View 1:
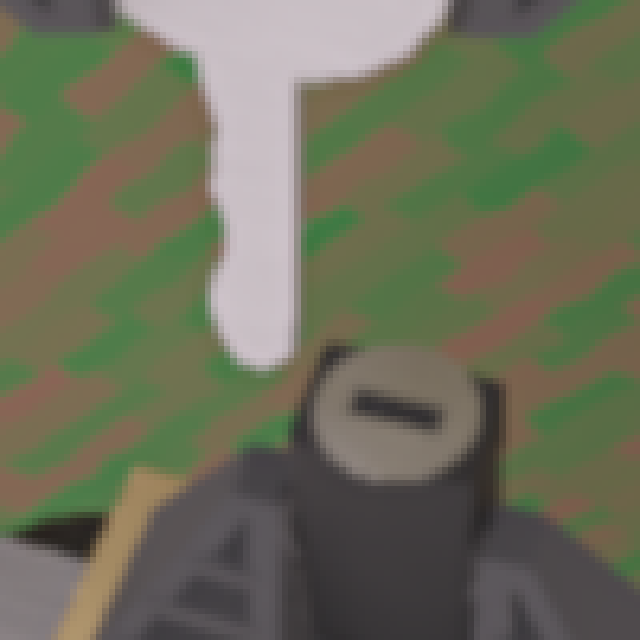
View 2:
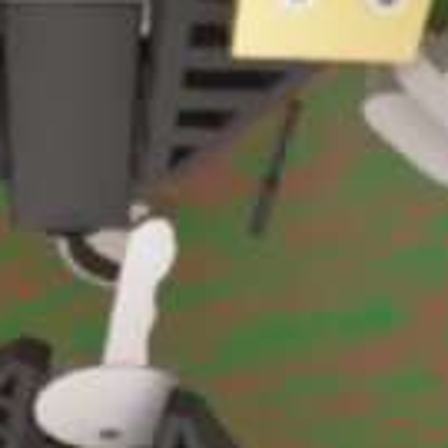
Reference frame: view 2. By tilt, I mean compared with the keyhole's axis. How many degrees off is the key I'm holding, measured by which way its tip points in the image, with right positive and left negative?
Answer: 4.7°
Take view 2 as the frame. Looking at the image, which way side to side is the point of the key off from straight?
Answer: Right
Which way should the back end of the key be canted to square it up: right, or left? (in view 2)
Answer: It should be canted right.
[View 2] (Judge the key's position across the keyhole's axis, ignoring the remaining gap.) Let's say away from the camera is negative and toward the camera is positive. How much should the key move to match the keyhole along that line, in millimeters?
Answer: +0.9 mm
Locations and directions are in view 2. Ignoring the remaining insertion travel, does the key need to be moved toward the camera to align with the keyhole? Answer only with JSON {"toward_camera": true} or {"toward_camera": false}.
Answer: {"toward_camera": true}
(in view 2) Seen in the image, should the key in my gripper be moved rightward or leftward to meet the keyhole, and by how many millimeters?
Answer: Leftward, 11.3 mm
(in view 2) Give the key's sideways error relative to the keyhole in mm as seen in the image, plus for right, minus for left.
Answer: +11.3 mm
